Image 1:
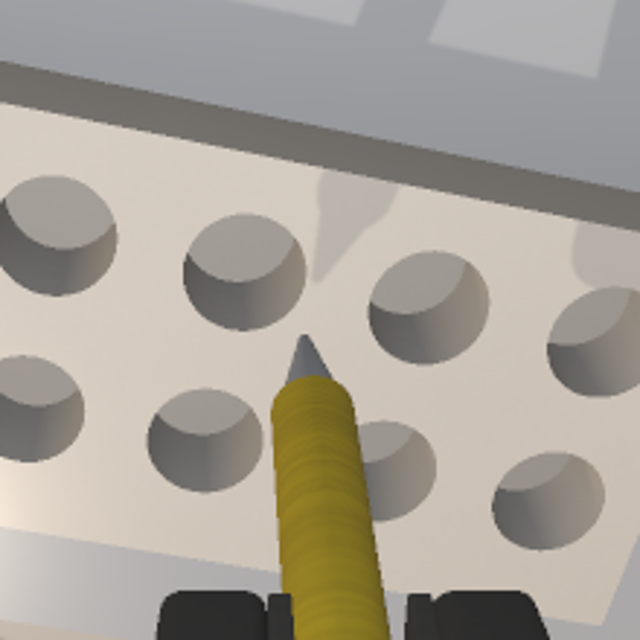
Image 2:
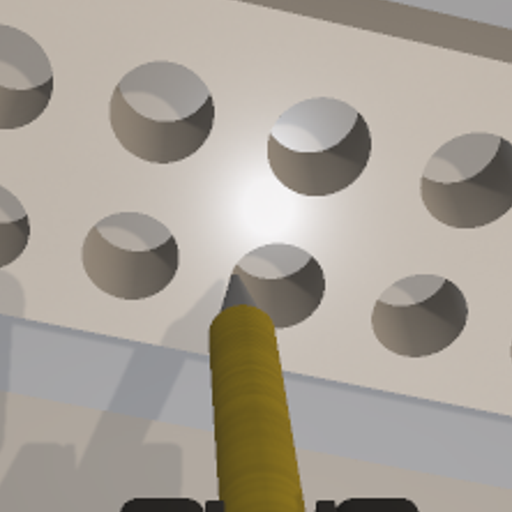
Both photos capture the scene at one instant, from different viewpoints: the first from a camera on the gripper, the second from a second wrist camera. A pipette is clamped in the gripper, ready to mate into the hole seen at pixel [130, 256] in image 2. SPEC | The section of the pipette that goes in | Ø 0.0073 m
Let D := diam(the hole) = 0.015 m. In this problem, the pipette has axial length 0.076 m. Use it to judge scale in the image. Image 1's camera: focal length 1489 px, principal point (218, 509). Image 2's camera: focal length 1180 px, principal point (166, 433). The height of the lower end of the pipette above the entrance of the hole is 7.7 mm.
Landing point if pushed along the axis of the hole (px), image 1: (299, 315)
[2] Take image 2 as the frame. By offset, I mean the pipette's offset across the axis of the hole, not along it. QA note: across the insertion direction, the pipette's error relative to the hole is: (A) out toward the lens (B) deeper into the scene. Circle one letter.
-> A
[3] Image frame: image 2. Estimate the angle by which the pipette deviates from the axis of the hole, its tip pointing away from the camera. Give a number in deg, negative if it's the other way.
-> 2.9
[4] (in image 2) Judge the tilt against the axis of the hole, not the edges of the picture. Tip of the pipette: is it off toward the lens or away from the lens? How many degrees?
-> Away from the lens, 2.9°
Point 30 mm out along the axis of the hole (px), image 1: (472, 416)
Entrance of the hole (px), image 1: (428, 309)
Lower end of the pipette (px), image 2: (235, 278)
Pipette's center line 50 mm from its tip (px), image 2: (257, 468)
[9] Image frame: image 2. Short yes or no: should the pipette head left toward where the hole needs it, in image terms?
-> Yes
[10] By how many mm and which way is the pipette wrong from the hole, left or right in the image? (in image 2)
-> 16 mm right
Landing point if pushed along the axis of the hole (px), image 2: (234, 254)
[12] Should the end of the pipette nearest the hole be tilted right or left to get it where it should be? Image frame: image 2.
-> right
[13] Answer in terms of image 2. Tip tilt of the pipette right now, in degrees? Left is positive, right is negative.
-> +1.7°
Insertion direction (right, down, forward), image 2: [0.03, -0.58, 0.81]
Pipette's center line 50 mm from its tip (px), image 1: (331, 584)
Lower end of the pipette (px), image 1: (304, 339)
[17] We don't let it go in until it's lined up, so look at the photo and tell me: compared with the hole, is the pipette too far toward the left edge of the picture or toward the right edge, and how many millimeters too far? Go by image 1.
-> Toward the left edge, 15 mm
